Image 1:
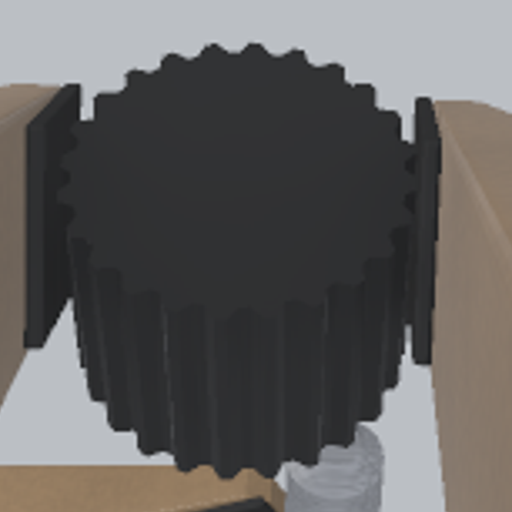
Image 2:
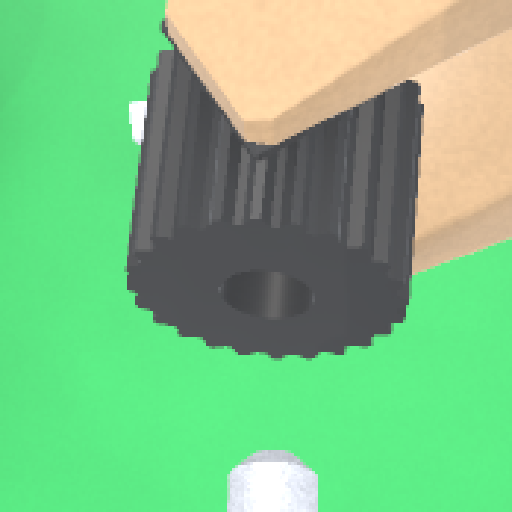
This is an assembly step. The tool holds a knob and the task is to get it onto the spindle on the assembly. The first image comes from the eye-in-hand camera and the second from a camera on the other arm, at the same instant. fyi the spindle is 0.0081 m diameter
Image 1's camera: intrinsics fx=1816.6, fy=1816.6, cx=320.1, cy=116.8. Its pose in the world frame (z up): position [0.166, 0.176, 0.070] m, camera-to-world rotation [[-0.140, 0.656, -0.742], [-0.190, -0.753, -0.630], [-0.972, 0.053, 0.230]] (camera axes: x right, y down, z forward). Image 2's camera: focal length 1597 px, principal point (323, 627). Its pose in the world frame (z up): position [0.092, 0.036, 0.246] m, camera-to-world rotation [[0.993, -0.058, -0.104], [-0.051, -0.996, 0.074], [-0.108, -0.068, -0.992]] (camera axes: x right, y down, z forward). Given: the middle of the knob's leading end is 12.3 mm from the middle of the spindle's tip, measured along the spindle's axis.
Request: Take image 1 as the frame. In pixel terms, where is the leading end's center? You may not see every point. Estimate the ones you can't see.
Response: (242, 338)

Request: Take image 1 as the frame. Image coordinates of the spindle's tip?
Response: (335, 443)

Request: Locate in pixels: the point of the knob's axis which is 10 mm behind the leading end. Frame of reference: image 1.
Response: (240, 258)

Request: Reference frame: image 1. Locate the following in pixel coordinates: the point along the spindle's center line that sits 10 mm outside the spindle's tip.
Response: (339, 366)

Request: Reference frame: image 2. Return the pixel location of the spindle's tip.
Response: (273, 458)

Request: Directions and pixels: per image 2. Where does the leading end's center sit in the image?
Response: (267, 295)

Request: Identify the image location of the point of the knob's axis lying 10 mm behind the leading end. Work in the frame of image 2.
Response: (277, 194)

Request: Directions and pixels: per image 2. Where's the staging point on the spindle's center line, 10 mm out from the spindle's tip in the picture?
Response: (276, 356)

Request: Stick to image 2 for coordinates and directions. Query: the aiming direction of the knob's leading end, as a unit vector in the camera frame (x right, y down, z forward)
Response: [-0.08, 0.96, -0.28]

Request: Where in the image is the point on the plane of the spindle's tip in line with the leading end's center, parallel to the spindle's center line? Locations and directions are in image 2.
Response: (263, 424)

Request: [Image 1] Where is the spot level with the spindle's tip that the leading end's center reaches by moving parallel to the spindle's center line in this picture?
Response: (244, 433)

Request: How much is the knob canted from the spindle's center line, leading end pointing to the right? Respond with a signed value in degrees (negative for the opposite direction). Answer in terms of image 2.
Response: -4

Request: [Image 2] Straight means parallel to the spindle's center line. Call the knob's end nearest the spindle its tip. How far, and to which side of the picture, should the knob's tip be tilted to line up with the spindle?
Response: 4° to the right

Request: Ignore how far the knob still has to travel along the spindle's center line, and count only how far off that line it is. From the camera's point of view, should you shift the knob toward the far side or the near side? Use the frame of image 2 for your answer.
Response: The far side

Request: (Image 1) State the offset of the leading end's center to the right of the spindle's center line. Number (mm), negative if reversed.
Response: -7.5

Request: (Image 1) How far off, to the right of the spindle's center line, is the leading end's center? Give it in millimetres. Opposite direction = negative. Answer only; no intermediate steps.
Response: -7.5

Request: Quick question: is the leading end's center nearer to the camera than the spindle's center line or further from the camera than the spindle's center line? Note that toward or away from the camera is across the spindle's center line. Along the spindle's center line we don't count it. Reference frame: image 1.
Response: further

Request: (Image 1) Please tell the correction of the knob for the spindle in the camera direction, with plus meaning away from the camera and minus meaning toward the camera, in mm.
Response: -0.9 mm
